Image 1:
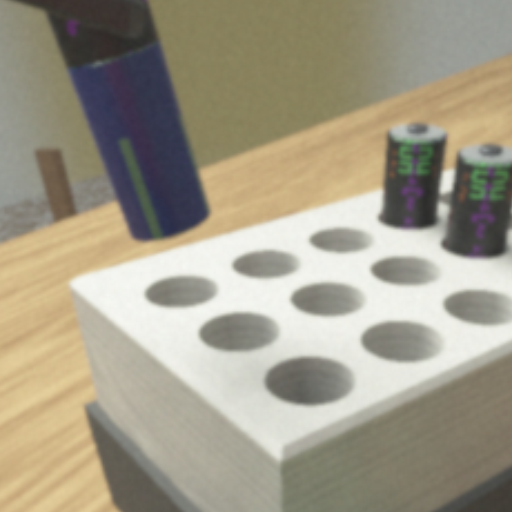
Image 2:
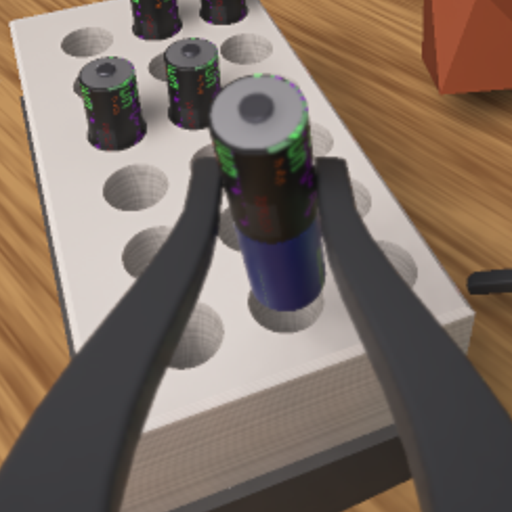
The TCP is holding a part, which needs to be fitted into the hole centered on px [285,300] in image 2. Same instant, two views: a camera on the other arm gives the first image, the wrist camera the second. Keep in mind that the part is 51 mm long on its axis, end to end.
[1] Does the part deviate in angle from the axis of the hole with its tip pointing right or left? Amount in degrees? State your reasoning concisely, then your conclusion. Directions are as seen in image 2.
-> Tip at (287, 275)
50 mm back along its center line: (256, 111)
If it were straight, that would be at (283, 61)
The difference has a component of 27.1 px left
At about 6.95 px/mm, that's 27.1 / 6.95 = 3.9 mm
Its back end leans asin(3.9 / 50) = 4° that way, so its tip points right
Answer: Right, 4 degrees
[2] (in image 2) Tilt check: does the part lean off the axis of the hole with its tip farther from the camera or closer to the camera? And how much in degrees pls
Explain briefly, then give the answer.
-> If it were straight, the part would be seen about 38° from end-on
It's seen about 27° from end-on
Its back end leans 38 - 27 = 11° closer to the camera, so its tip points farther from the camera
Answer: Farther, 11 degrees
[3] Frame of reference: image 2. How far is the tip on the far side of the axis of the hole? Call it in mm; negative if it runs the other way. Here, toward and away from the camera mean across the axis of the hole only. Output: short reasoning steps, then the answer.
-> Image 2: tip at (287, 275), hole at (285, 300)
Image 1: tip at (171, 225), hole at (239, 331)
Let g be the gap along the axis, d the offset away from image 2's camera, and s the offset to the right in image 2
s ≈ 0.4 mm
In image 2 it looks 4.3 mm out along the axis: 0.59 g + 0.8 d = 4.3
In image 1 it looks 17.9 mm out along the axis: 0.88 g + 0.09 d - 0.46 s = 17.9
Solving: g = 21.6 mm, d = -10.6 mm
Answer: -10.6
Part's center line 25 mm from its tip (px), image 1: (113, 53)
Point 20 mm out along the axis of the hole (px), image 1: (232, 226)
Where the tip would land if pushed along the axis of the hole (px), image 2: (288, 344)
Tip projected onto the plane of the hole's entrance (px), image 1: (186, 340)
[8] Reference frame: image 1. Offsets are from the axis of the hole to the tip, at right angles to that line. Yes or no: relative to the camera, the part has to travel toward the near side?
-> No
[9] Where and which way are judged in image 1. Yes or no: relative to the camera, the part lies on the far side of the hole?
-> No
